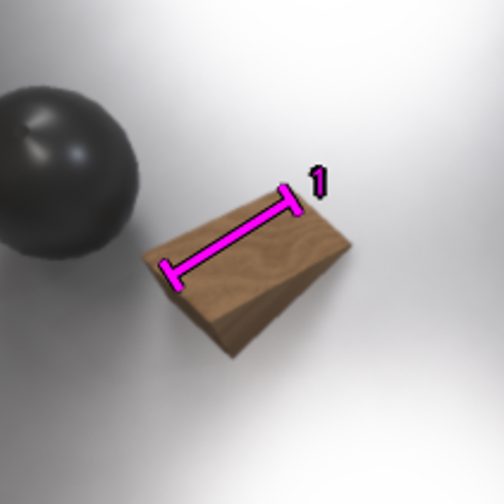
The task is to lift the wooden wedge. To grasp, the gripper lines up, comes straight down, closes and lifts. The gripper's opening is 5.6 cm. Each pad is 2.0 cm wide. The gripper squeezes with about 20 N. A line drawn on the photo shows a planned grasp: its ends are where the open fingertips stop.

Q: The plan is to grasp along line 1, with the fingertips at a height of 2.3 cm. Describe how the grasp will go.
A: A finger hits the wooden wedge on the way in.
